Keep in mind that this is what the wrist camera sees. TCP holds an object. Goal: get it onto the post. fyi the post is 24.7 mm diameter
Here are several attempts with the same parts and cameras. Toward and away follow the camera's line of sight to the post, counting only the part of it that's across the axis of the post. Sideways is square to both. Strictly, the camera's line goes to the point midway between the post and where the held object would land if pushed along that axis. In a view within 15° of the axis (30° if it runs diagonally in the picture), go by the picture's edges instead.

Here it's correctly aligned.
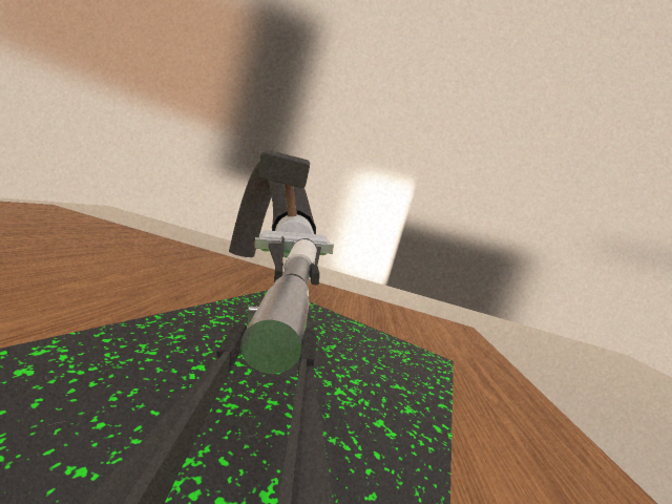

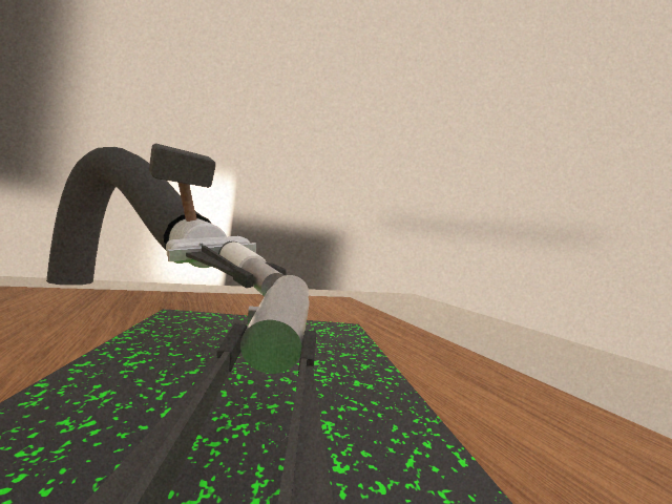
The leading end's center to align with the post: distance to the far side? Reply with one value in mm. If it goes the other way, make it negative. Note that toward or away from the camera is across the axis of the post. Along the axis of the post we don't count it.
-4

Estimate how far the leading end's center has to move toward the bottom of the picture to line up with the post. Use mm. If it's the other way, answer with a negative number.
+4

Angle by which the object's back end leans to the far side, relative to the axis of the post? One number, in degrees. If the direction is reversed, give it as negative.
-25.7

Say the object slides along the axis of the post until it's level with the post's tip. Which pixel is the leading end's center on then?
(280, 285)

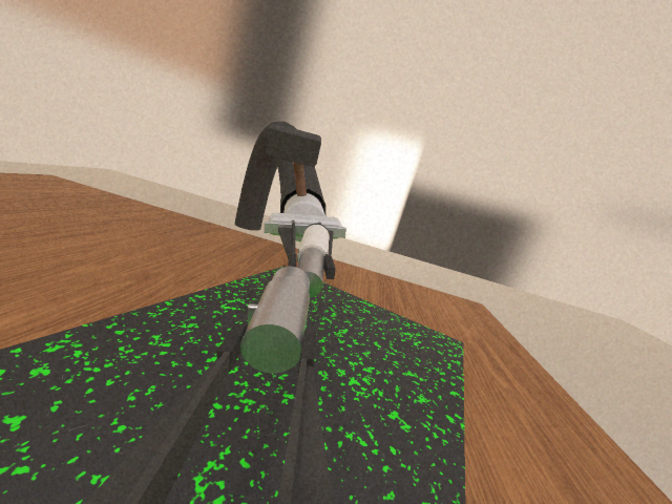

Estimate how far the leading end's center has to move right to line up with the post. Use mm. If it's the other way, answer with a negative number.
+14

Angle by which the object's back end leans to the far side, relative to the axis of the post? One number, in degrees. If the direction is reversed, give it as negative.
0.0

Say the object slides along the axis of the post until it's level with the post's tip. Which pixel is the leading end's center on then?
(291, 282)

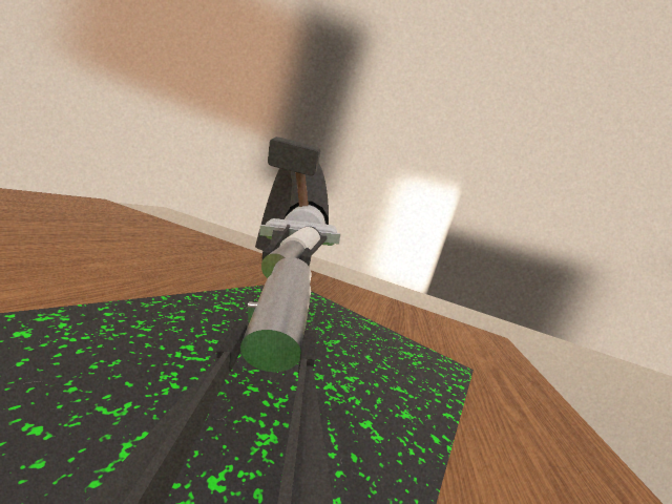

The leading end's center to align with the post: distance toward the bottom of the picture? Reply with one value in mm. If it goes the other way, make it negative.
-3

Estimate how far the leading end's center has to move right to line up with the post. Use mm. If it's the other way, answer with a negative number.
-15

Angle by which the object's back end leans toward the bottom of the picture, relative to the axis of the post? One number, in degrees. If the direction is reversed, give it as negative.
+15.8

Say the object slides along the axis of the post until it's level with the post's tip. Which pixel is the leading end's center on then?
(293, 271)

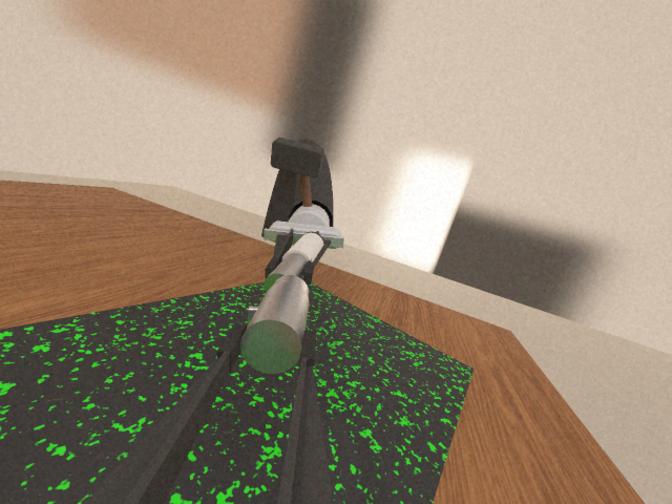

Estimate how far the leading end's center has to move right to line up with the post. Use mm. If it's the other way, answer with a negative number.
-11

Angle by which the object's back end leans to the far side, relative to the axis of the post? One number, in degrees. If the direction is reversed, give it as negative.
-8.4

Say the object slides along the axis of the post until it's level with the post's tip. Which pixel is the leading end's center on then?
(291, 290)

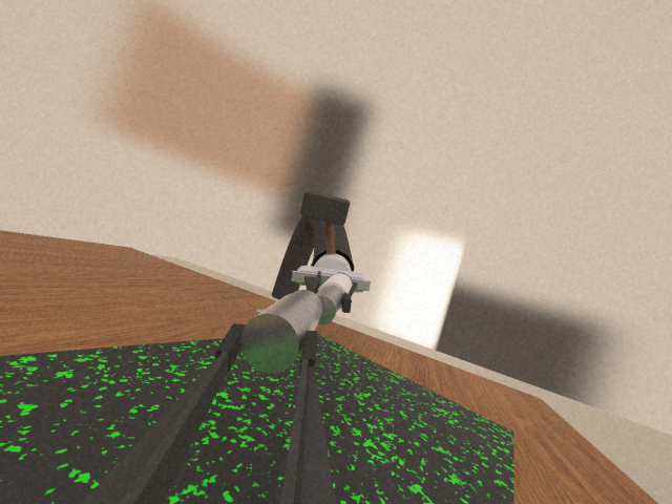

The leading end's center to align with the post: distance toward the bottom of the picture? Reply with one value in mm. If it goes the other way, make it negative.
+2

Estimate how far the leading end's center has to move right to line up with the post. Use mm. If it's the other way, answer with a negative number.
+14

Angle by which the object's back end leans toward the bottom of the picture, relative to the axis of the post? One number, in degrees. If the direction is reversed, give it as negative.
+0.5

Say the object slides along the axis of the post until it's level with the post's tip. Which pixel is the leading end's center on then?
(305, 307)

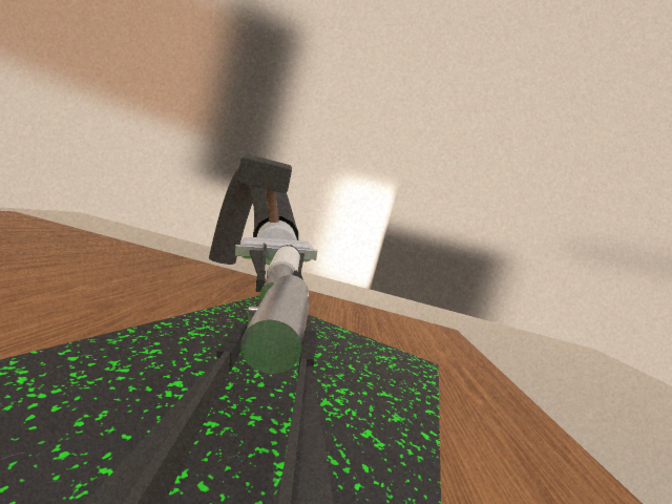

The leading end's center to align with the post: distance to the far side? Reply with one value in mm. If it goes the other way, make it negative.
+7

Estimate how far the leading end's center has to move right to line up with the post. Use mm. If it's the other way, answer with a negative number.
-11

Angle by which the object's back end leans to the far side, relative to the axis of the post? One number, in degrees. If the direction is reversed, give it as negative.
+1.9

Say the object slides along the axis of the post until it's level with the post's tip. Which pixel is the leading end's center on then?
(290, 291)

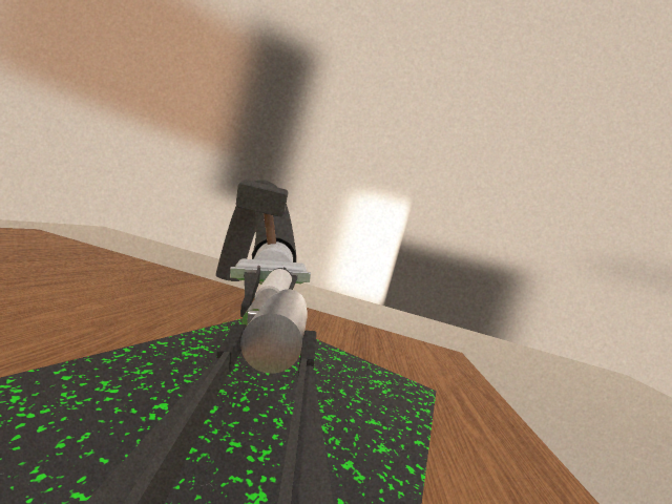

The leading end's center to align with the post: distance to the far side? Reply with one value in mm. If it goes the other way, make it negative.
+25

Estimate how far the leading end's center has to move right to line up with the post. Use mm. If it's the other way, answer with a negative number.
-19

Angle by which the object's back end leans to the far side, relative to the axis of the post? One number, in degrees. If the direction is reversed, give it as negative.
-6.9

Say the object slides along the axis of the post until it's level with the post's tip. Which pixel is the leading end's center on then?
(288, 305)
